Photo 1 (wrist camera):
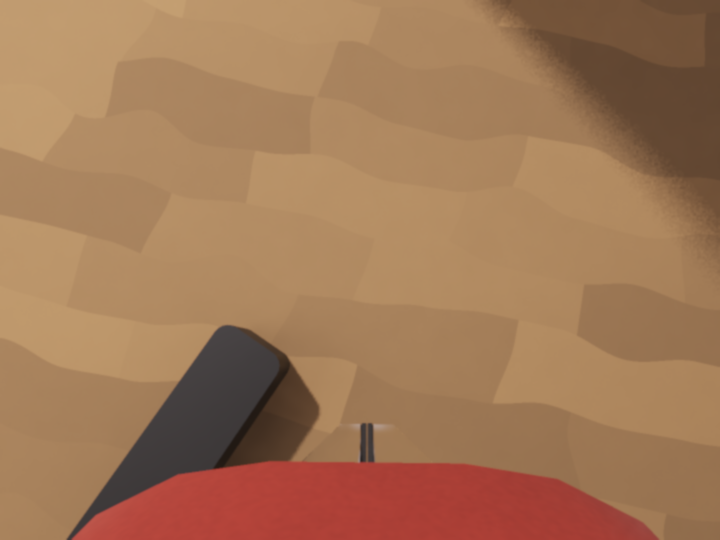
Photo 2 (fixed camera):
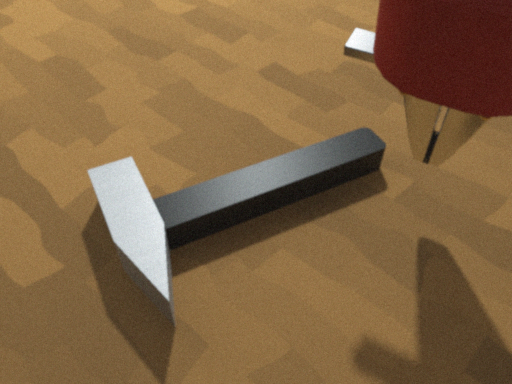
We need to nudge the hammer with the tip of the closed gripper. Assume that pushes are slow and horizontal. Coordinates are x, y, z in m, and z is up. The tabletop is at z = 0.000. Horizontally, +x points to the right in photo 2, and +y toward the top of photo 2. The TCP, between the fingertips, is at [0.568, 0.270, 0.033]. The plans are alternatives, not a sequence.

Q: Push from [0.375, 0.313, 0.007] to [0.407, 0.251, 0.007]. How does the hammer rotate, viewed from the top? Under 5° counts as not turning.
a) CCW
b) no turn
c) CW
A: b

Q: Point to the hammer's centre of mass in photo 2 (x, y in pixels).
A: [148, 221]

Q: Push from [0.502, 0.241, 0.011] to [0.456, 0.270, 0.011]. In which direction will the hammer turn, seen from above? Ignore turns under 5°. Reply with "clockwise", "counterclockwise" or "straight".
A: counterclockwise

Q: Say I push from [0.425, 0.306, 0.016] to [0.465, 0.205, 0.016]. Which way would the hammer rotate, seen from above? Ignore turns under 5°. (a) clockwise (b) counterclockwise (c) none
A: a

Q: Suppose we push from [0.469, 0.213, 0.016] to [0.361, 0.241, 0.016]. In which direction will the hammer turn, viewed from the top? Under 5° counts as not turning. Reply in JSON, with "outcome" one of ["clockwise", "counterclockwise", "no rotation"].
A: {"outcome": "clockwise"}

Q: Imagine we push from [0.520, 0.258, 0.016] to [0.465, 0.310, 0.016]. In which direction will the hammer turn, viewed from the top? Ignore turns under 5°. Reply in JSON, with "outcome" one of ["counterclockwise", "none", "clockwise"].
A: {"outcome": "counterclockwise"}

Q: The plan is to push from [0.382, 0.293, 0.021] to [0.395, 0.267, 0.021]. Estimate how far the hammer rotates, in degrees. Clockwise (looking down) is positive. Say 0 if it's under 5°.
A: 0
